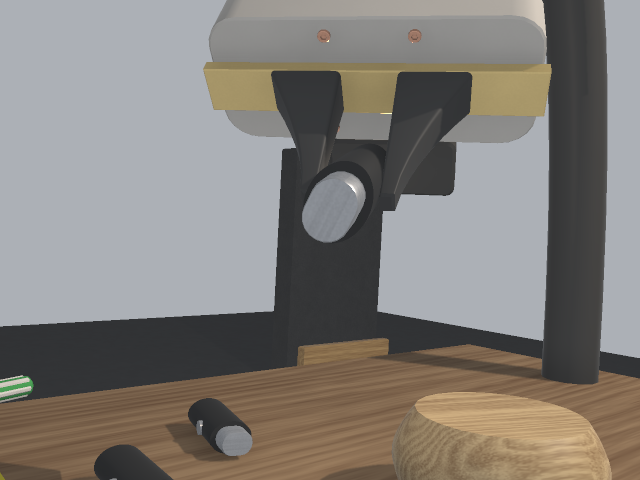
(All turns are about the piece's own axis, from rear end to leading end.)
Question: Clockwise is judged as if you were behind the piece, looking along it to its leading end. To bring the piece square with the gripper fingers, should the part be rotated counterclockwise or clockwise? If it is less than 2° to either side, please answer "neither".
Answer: clockwise
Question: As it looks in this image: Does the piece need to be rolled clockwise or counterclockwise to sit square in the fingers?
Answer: counterclockwise
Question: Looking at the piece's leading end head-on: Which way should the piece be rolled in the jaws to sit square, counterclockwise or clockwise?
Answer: counterclockwise
